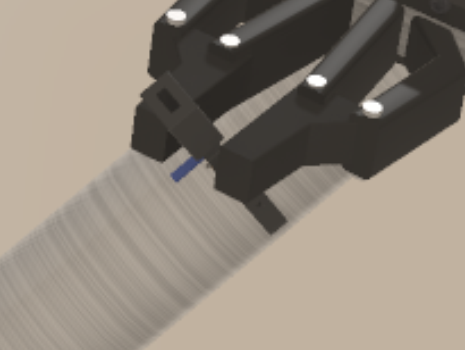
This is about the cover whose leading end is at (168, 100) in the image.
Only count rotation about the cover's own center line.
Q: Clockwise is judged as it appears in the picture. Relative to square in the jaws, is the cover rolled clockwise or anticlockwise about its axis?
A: clockwise

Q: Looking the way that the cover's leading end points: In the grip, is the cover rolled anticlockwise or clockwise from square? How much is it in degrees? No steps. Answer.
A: 21.8° anticlockwise
